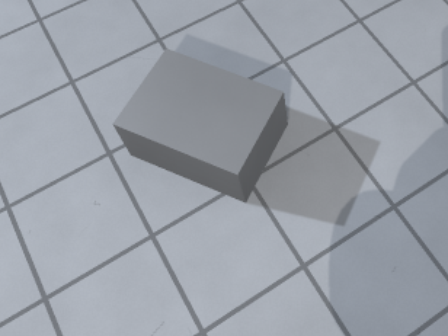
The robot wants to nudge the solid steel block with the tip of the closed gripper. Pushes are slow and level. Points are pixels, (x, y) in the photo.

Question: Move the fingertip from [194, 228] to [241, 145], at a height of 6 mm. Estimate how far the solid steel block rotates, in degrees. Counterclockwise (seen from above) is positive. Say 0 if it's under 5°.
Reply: 36
